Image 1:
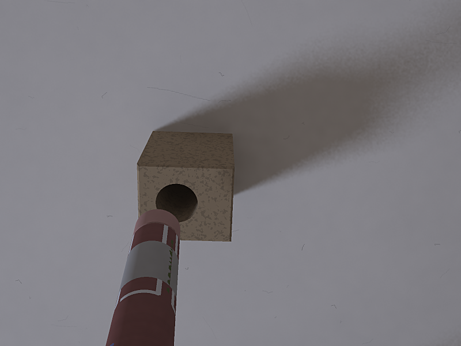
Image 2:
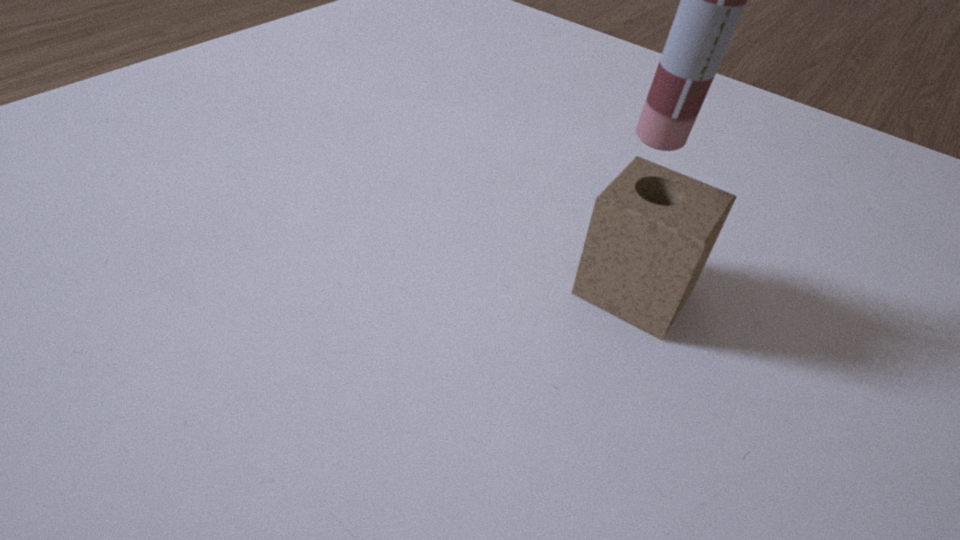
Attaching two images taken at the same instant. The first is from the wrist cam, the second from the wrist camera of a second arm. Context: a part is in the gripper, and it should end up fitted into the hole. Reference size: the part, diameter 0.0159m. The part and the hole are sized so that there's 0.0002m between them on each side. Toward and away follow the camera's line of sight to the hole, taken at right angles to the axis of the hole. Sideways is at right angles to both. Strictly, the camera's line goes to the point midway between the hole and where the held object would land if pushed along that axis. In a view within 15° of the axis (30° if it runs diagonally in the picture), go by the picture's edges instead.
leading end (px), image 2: [659, 138]
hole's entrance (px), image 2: [659, 190]
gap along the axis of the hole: 18.7 mm
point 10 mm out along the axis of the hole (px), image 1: [174, 214]
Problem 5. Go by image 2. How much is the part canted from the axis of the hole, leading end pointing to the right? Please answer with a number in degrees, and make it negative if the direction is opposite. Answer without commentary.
-3
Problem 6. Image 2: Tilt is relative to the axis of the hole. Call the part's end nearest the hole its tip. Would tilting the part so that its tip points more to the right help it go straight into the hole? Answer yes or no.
yes
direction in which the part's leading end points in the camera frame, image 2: [-0.11, 0.69, 0.71]
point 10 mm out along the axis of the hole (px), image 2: [668, 165]
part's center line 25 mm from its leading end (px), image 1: [152, 265]
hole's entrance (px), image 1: [176, 203]
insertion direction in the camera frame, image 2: [-0.07, 0.72, 0.69]
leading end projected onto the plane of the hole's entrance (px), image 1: [163, 206]
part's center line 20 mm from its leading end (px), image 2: [682, 79]
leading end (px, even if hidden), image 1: [157, 228]
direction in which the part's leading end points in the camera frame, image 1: [-0.07, -0.35, 0.93]
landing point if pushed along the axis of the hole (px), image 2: [643, 187]
